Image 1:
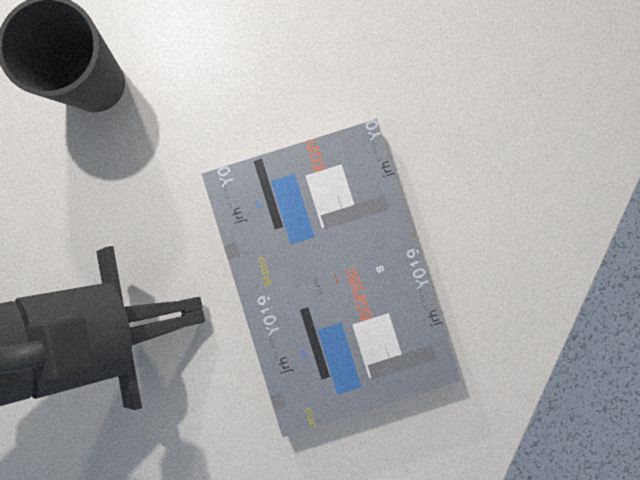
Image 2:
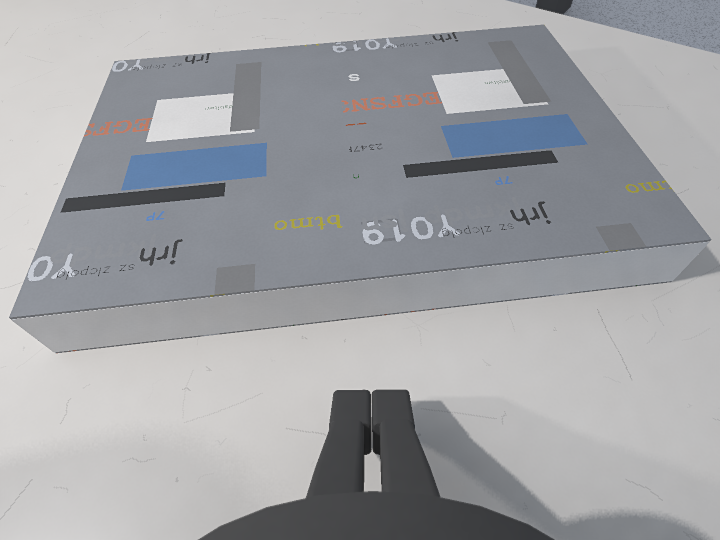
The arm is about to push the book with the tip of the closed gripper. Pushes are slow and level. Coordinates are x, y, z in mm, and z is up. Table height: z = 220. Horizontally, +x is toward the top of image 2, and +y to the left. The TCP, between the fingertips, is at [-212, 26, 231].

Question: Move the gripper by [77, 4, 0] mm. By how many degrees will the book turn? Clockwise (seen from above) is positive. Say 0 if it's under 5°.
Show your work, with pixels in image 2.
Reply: The push goes from [371, 404] to [357, 204].
In image 2, it goes mostly up.
The center of mass is at [350, 154].
The push's line passes through the center of mass.
Pushing up, through the center of mass, slides it with almost no turn.
Answer: 0

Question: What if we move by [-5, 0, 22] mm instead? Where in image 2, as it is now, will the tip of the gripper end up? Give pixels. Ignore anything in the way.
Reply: [371, 391]
